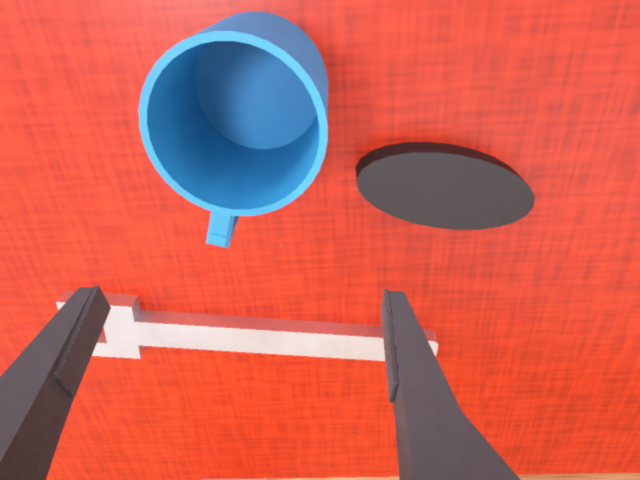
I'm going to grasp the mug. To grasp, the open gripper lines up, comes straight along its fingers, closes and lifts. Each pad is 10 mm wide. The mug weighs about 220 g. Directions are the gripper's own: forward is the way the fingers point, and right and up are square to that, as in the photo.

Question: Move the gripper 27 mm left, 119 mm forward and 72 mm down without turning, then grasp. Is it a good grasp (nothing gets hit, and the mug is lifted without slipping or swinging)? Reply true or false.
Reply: true
